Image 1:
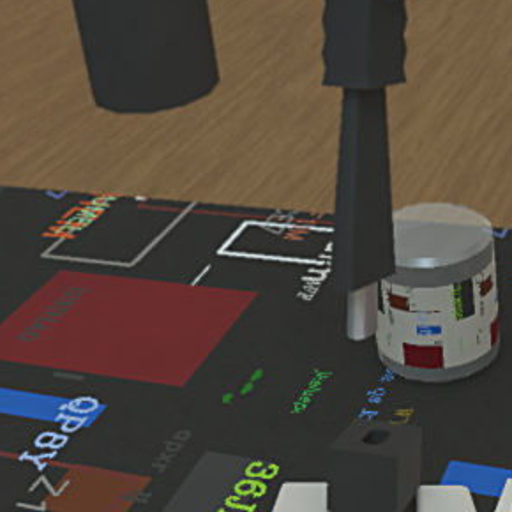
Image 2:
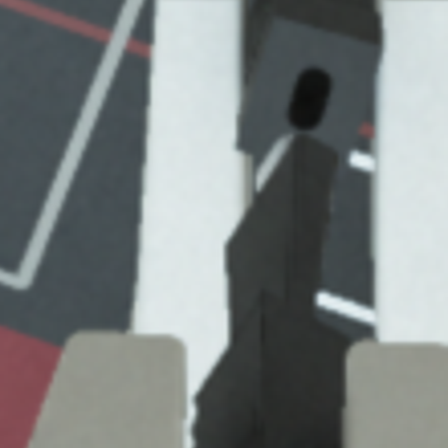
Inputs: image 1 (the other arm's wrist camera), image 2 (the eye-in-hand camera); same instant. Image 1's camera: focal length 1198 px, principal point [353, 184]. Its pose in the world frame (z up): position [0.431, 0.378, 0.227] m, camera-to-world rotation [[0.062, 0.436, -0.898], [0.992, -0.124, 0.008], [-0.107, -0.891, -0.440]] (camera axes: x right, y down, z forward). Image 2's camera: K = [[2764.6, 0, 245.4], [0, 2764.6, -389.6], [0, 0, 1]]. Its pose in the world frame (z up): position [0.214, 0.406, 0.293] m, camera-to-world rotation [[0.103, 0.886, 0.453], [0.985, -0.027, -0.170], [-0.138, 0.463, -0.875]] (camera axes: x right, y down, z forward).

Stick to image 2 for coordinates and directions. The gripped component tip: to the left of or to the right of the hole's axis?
Left

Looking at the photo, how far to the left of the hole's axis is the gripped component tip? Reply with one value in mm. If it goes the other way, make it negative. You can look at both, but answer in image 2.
1.7

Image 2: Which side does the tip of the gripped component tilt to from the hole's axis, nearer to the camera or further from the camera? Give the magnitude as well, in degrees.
Nearer, 2.5°

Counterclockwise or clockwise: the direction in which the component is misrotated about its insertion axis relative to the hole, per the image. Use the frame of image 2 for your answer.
clockwise

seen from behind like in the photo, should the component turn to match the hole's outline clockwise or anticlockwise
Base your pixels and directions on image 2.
anticlockwise

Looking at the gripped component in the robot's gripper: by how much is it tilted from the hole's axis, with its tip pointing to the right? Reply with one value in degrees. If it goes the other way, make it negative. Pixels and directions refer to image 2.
0.8

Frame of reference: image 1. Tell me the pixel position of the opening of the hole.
[376, 437]

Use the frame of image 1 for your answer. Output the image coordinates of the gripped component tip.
[362, 333]

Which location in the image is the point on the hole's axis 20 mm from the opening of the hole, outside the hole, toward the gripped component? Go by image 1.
[380, 255]

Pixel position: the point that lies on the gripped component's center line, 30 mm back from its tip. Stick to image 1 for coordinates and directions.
[364, 51]

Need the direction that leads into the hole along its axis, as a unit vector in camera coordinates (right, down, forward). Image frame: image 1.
[-0.02, 0.99, 0.15]

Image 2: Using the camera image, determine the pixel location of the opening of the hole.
[309, 99]

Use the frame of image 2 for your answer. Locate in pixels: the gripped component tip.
[282, 162]

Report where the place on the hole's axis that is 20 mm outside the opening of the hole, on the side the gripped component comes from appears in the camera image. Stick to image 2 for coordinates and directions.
[310, 216]

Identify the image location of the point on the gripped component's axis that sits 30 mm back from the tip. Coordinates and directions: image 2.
[270, 401]

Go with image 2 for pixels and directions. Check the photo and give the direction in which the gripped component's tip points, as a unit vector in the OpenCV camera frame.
[0.03, -0.22, 0.97]

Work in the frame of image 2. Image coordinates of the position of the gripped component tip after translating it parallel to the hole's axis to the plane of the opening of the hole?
[283, 99]

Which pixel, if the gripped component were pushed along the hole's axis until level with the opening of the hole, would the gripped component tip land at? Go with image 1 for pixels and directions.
[360, 436]

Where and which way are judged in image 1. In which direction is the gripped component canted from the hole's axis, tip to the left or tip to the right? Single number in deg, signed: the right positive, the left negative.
0.8

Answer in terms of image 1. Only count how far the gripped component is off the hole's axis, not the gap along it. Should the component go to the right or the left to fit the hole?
It should go to the right.

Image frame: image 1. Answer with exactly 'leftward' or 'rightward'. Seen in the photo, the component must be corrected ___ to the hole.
rightward

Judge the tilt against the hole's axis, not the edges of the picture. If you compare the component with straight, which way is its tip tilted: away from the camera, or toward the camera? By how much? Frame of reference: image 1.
Away from the camera, 2.5 degrees

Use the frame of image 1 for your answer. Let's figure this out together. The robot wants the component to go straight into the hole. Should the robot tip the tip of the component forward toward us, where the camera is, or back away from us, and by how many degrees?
Forward toward us, 2.5 degrees.
